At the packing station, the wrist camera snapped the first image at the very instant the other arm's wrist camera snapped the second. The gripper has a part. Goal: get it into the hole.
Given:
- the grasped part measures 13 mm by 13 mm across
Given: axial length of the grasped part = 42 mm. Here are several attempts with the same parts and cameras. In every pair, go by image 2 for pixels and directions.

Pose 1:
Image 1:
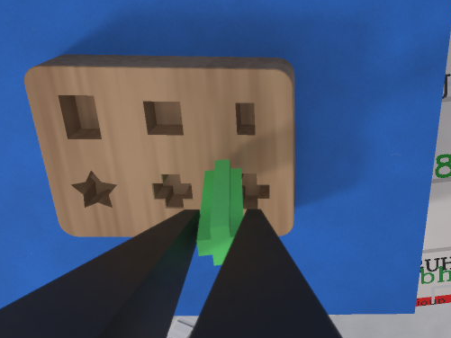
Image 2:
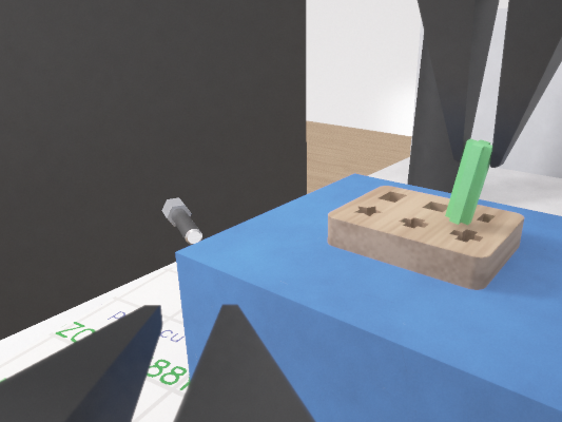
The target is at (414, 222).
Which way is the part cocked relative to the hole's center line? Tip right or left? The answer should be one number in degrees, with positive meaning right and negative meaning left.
-9
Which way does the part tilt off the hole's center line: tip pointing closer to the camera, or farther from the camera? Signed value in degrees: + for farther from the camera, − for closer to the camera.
3
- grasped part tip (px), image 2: (458, 219)
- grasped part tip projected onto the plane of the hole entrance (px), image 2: (457, 226)

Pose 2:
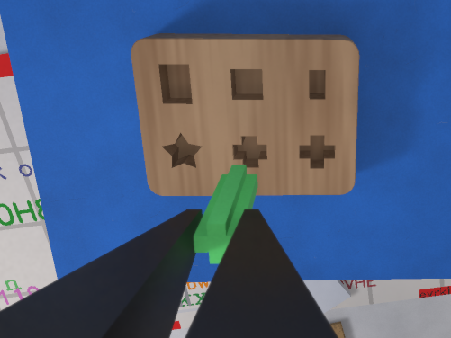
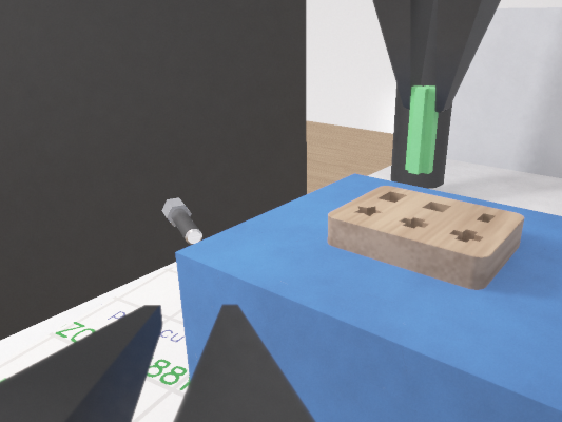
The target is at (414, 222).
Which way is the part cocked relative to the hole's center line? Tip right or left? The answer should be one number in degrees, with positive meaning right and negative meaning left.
0
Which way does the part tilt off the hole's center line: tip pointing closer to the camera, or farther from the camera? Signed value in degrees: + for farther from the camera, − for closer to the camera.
0
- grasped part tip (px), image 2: (418, 170)
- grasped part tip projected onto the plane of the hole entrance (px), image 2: (414, 222)

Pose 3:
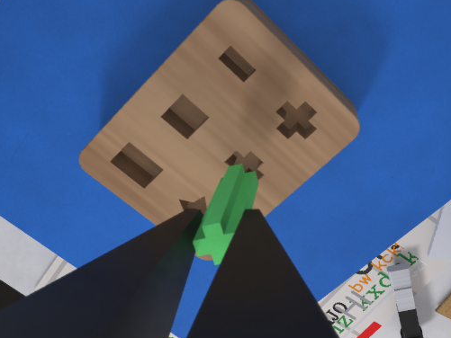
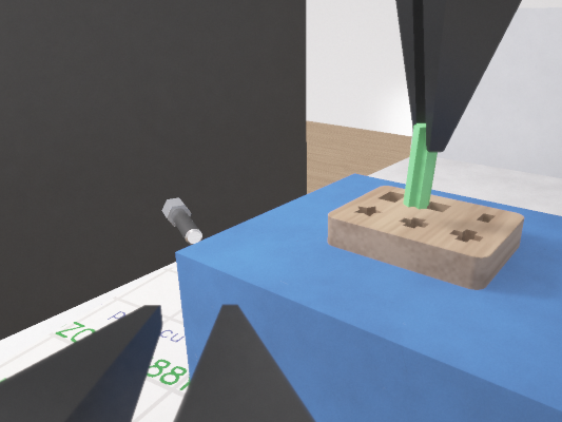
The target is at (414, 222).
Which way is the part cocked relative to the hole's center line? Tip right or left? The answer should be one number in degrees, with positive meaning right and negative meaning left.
-3
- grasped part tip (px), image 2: (416, 204)
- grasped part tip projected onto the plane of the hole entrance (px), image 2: (414, 222)

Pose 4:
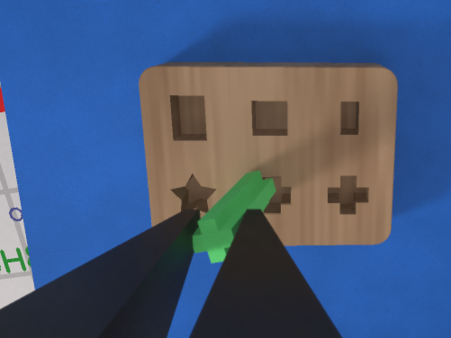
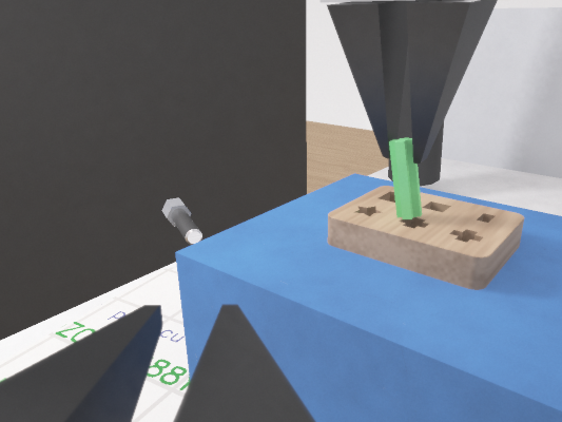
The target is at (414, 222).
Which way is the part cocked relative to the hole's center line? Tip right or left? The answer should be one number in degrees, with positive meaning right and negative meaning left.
10
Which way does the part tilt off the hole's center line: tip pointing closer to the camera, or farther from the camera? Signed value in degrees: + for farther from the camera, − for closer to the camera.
-4
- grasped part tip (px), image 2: (409, 215)
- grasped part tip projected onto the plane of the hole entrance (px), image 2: (409, 218)

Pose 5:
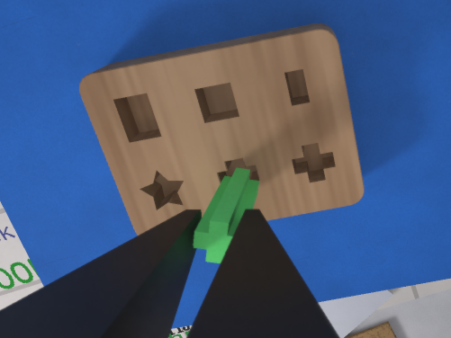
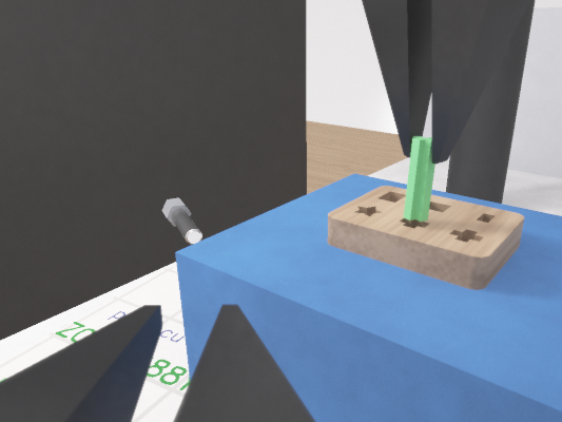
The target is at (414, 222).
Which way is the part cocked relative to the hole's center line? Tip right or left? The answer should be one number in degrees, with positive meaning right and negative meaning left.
-2
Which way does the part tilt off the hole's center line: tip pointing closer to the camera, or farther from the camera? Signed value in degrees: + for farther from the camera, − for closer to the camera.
-4
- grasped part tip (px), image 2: (415, 217)
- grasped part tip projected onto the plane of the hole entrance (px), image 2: (414, 223)
